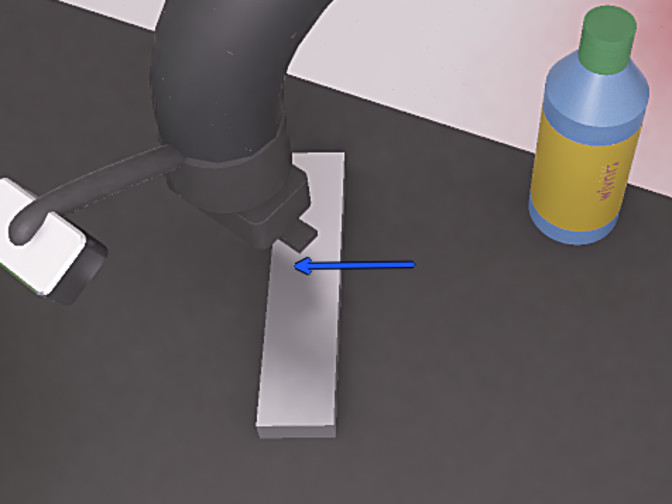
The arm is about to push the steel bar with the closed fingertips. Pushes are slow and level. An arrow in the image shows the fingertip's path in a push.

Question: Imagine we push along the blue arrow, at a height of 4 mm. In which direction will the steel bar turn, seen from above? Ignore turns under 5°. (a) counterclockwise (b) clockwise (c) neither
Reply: a
